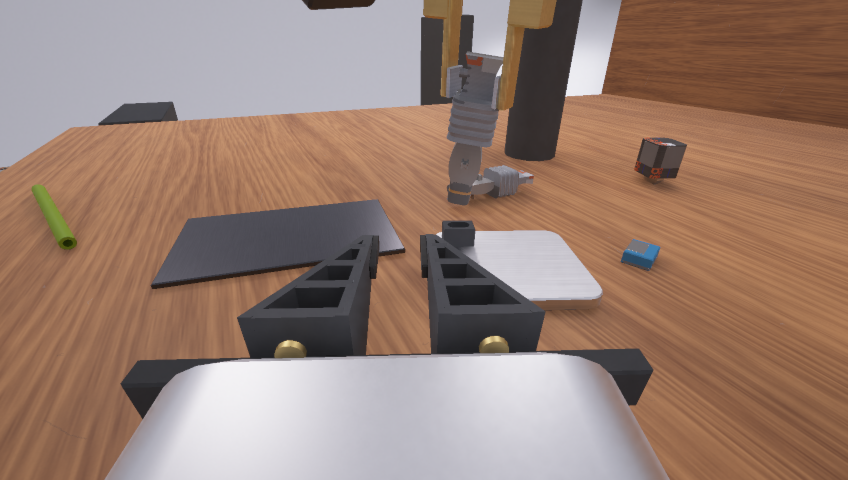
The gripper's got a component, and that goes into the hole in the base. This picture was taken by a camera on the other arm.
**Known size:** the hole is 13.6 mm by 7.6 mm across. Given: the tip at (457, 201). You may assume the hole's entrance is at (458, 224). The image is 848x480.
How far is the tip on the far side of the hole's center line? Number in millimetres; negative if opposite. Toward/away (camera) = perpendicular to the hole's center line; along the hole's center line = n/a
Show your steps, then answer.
Tip at (457, 201), hole at (458, 224)
Gap along the axis ≈ 15.1 mm
Pushed straight in, it lands at (456, 224)
Its miss has a component of 0.5 px away from the camera
Scale that way ≈ 0.69 px/mm
Offset = 0.5 / 0.69 = 0.7 mm
Answer: 0.7
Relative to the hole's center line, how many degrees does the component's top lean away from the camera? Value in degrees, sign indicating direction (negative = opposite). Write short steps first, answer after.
If it were straight, the component would be seen about 68° from end-on
It's seen about 59° from end-on
Its top leans 68 - 59 = 9° towards the camera, so its tip points away from the camera
Answer: -9
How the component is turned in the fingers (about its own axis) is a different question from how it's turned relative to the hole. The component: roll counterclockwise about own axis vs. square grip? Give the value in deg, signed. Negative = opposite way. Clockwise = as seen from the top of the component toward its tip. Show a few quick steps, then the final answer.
Across its tip, its midline runs from (447, 199) to (467, 203)
Square in the fingers, that would run from (449, 197) to (466, 205)
So it's rolled about 30° counterclockwise
Answer: 30
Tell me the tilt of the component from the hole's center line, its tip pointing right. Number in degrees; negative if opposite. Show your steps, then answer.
Tip at (457, 201)
50 mm back along its center line: (473, 119)
If it were straight, that would be at (462, 115)
The difference has a component of 10.6 px right
At about 1.9 px/mm, that's 10.6 / 1.9 = 5.6 mm
Its top leans asin(5.6 / 50) = 6° that way, so its tip points left
Answer: -6
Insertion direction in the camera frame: [-0.01, 0.88, 0.47]
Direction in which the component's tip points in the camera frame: [-0.11, 0.79, 0.61]
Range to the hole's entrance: 23.4 cm
